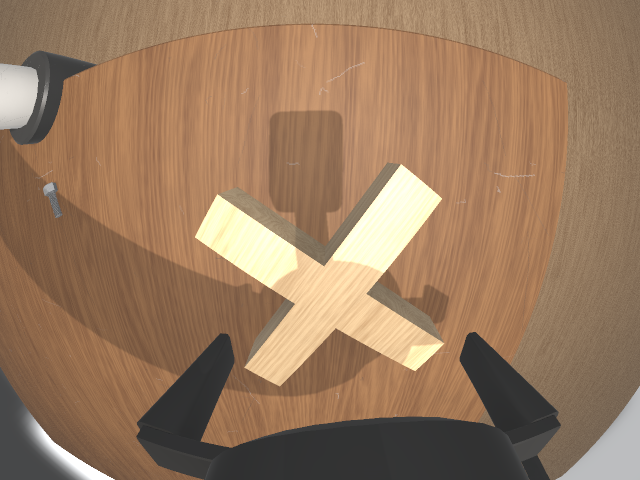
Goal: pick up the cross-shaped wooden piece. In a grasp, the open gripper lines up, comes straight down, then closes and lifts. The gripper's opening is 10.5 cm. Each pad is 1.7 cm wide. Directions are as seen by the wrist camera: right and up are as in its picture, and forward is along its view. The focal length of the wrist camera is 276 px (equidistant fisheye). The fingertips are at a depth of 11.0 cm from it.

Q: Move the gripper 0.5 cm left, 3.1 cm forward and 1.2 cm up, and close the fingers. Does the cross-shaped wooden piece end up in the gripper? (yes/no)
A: no
